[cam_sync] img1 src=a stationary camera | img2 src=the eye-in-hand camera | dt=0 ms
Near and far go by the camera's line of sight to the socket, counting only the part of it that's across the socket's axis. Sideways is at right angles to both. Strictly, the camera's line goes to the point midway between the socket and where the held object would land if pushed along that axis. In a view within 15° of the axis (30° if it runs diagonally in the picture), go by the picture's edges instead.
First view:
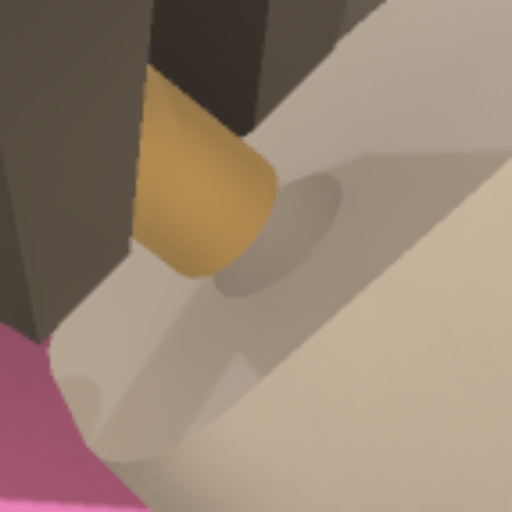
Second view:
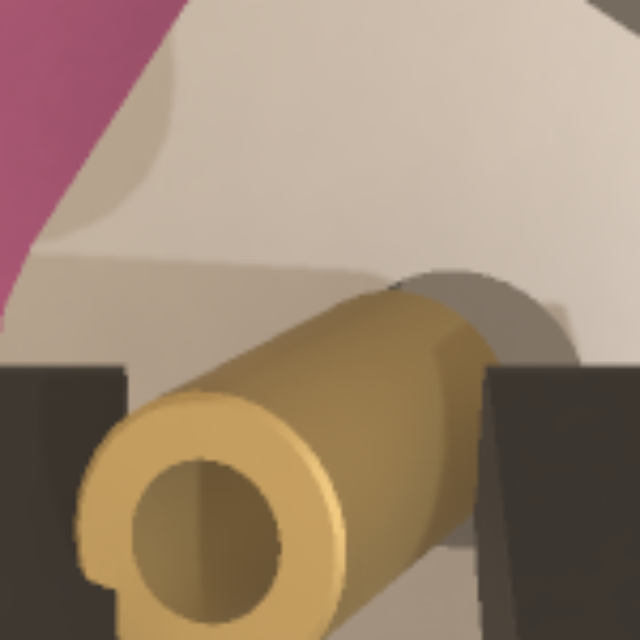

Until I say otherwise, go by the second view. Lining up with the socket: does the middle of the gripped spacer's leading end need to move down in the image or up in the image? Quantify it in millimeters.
0 mm

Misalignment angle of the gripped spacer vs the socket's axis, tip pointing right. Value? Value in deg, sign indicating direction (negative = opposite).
9
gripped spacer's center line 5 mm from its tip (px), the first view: [157, 164]

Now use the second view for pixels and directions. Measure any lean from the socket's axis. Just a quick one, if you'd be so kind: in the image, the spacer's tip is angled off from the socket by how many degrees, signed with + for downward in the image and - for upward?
-2°

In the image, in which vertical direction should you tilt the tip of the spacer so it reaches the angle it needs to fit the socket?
Down
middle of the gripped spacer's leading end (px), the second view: [397, 413]
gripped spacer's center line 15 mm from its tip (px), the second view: [224, 528]
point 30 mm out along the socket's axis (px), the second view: [291, 634]
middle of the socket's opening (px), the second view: [455, 408]
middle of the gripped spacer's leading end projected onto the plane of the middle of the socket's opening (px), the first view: [260, 256]
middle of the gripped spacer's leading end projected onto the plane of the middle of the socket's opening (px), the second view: [410, 397]
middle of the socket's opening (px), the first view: [277, 234]
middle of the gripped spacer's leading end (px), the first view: [223, 217]

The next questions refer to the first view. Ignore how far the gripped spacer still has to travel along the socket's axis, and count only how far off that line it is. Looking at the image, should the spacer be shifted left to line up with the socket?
No

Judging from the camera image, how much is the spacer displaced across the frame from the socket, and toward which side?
1 mm toward the left
